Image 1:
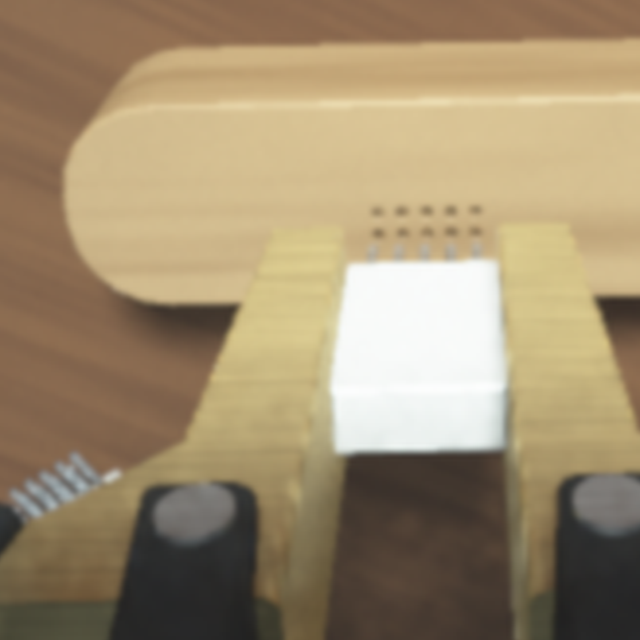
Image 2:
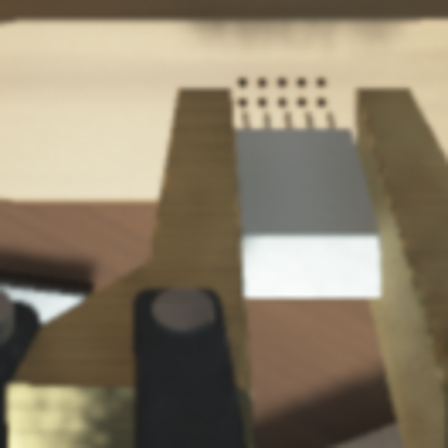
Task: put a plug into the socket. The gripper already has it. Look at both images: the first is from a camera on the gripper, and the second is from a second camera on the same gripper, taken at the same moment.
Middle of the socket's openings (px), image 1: (426, 223)
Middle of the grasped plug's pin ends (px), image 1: (425, 259)
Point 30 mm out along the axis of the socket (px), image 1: (420, 394)
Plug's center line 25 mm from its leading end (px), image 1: (420, 415)
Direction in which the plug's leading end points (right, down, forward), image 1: [-0.02, -0.36, 0.93]
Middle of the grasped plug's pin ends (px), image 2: (287, 125)
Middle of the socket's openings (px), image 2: (282, 92)
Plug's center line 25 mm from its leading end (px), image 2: (309, 261)
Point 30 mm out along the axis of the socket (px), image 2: (306, 241)
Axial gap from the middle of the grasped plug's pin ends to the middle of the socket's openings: 7.9 mm
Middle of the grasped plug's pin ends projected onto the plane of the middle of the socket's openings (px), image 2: (282, 93)
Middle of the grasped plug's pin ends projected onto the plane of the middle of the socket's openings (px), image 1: (426, 222)
